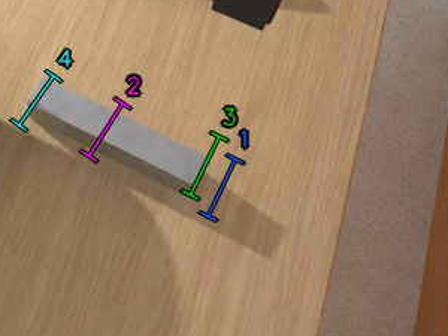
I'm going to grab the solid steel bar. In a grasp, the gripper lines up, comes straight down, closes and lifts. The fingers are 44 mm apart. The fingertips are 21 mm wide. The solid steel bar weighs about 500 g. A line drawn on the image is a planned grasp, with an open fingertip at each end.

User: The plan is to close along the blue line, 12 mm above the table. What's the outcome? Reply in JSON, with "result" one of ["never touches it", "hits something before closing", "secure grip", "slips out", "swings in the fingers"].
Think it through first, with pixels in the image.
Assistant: Open fingertips: [208, 216] and [235, 159]
Way in: clear.
Between the pads: nothing. They close 5 mm to the side of it.
Answer: {"result": "never touches it"}
